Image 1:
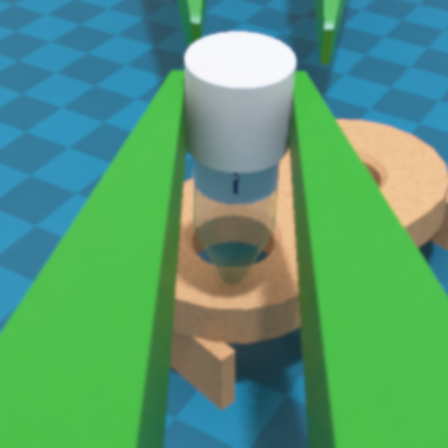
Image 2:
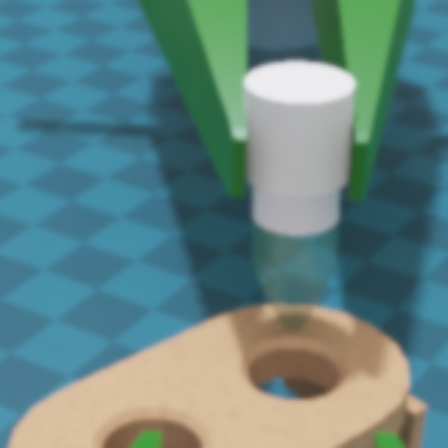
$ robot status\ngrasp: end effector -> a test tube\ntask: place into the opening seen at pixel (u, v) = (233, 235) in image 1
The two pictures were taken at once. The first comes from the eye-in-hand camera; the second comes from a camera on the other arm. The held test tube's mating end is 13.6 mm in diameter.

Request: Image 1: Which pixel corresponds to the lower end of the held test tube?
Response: x=232, y=277

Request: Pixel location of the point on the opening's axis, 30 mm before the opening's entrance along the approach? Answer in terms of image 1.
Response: x=233, y=90

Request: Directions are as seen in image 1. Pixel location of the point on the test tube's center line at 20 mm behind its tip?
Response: x=235, y=183

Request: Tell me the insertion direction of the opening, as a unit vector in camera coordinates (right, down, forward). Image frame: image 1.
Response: [-0.01, 0.88, 0.47]

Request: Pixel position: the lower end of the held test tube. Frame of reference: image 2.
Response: x=292, y=326

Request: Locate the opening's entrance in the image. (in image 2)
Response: x=294, y=368

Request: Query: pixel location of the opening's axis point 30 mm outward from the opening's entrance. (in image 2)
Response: x=304, y=202

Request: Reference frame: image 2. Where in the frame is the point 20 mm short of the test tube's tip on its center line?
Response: x=295, y=220

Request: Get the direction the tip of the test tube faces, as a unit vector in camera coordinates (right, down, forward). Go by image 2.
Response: [-0.02, 0.81, 0.58]

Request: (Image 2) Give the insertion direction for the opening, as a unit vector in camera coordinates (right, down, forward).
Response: [-0.05, 0.79, 0.61]

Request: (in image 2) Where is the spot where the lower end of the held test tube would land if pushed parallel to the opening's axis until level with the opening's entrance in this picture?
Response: x=292, y=328

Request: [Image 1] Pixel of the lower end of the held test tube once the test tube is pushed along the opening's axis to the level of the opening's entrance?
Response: x=232, y=278

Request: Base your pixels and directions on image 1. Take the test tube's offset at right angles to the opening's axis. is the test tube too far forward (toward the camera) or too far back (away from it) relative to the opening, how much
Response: too far forward, 11.8 mm

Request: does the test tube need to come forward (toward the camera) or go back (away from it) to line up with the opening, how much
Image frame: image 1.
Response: back, 11.8 mm

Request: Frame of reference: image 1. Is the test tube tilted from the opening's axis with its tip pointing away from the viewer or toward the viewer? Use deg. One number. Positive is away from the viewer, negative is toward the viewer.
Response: +2.1

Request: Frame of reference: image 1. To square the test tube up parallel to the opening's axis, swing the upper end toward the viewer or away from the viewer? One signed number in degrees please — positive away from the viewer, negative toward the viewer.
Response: +2.1

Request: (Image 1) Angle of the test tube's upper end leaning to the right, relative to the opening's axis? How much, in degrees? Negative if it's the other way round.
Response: +1.4

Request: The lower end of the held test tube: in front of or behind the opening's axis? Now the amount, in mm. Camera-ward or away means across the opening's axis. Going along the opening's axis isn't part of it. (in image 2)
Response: 11.8 mm behind
